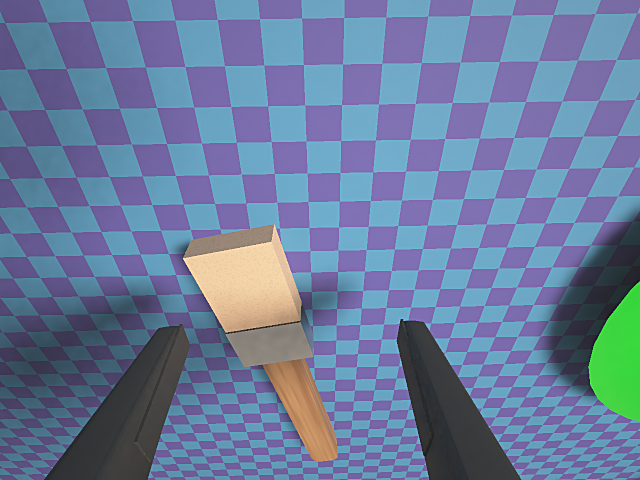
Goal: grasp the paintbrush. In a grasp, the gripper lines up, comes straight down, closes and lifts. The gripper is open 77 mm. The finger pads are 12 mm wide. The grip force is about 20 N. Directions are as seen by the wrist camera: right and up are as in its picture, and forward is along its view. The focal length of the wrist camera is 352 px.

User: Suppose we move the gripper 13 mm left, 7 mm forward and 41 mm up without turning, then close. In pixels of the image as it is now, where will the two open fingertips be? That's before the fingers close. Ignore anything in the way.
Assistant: (158, 223) and (360, 219)

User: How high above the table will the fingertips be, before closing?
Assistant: 5 mm

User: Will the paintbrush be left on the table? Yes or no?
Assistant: Yes
